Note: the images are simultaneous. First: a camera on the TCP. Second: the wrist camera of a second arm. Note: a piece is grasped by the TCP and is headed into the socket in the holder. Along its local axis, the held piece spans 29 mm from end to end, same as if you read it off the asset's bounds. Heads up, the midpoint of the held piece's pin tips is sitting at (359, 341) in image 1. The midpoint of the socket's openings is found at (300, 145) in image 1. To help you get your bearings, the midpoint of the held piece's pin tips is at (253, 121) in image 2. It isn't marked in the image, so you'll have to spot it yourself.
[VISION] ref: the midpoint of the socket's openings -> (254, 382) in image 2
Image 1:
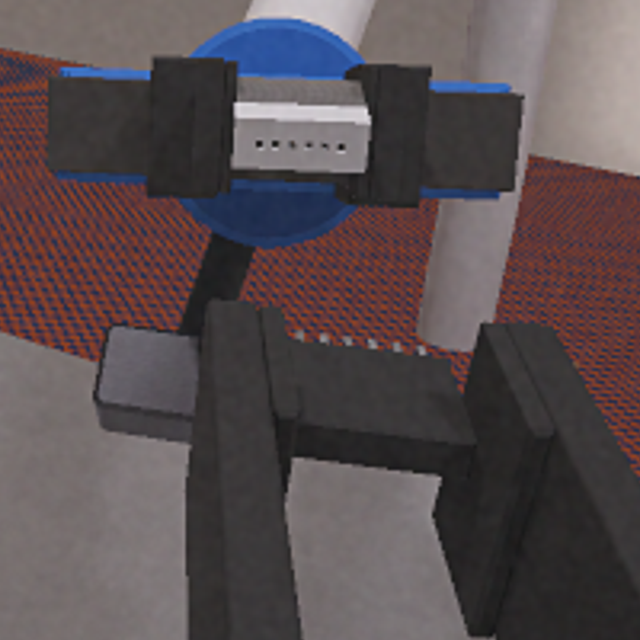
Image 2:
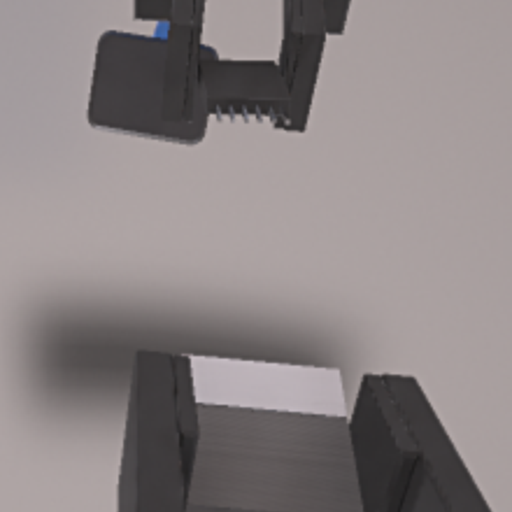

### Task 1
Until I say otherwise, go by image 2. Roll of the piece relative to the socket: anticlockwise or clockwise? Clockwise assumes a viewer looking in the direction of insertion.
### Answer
Clockwise

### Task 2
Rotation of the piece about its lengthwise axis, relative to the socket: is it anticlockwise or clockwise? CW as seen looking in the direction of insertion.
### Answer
Clockwise

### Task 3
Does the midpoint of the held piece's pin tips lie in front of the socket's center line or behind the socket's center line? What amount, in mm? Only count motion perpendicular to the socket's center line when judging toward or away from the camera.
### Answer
2.2 mm behind

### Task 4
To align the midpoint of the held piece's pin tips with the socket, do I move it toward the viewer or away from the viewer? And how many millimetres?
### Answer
2.2 mm toward

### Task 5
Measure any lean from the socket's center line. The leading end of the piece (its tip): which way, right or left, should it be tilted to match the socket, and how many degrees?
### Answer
Left, 5°

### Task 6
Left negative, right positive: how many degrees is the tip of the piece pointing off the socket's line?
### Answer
5°

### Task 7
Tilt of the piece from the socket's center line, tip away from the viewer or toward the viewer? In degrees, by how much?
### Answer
8° toward

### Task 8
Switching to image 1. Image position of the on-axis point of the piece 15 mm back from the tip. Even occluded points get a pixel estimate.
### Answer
(366, 390)

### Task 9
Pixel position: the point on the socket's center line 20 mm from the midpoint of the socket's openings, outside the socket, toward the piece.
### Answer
(304, 190)

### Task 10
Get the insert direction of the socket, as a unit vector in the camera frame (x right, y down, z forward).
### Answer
[0.10, -0.49, 0.87]

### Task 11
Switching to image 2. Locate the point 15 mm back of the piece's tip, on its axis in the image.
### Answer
(243, 92)

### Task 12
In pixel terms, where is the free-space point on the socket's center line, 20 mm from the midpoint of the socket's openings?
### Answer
(246, 284)

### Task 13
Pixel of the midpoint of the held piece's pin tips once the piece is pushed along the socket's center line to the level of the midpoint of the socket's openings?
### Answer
(283, 390)

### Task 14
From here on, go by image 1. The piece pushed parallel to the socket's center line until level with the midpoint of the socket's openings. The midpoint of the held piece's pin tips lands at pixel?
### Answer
(328, 140)
